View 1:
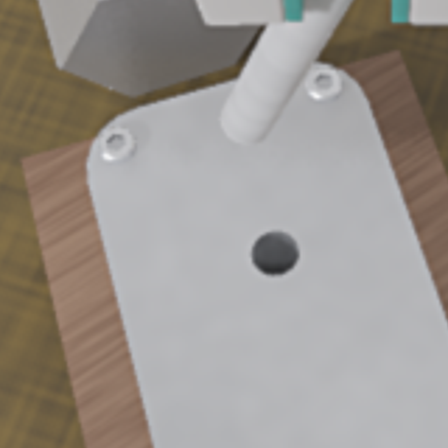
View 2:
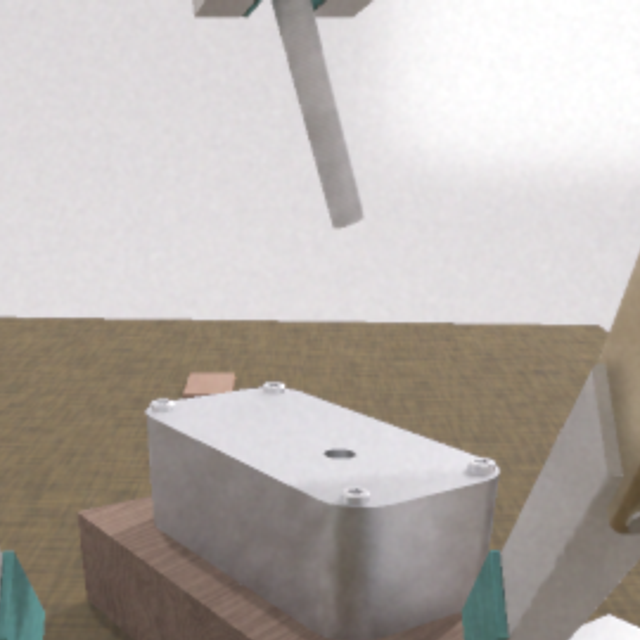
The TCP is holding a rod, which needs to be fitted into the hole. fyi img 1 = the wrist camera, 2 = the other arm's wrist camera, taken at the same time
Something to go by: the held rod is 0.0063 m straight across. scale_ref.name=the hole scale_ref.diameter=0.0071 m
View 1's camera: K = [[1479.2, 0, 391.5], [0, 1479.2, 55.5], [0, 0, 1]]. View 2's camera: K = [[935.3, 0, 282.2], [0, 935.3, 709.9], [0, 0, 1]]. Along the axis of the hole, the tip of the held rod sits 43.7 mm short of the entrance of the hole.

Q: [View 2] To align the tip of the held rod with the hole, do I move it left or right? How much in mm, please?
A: right, 0.2 mm

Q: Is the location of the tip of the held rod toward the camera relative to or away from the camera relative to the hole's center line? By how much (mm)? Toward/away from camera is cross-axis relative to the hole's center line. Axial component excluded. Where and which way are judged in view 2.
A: away, 0.6 mm

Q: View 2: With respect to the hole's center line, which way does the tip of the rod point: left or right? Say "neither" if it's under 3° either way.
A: right

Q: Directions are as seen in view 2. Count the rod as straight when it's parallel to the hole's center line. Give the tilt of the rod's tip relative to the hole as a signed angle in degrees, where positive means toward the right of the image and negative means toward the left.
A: +19°

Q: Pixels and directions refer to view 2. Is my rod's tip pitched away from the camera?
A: Yes.

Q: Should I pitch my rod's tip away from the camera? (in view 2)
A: No.
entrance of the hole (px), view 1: (275, 253)
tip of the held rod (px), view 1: (246, 121)
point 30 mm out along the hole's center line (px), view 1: (257, 165)
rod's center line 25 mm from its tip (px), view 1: (306, 17)
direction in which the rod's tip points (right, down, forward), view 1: [-0.33, 0.47, 0.82]
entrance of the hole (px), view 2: (339, 454)
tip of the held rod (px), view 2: (348, 221)
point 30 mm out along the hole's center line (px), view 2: (346, 301)
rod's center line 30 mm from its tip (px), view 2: (299, 34)
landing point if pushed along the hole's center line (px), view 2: (339, 453)
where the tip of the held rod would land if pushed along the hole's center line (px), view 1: (274, 257)
